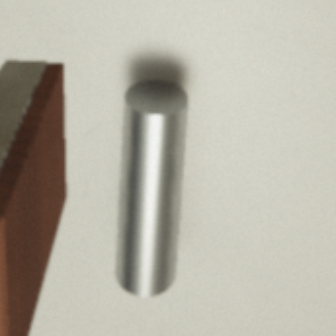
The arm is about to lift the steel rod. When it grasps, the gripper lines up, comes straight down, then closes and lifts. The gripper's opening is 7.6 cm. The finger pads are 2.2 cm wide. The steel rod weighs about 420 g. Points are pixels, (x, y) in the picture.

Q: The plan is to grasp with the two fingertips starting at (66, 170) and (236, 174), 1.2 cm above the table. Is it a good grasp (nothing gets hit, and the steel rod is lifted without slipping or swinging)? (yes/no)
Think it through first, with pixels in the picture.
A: Way in: clear.
The fingers overlap it by 1.6 cm from their tips.
Width at the pads: 2.8 cm
Once gripped, the pads press on it head-on.
Weight: about 420 g
Center of mass: (150, 186), 0.5 cm horizontally from the middle of where it's gripped
The pads can hold that.
Answer: yes
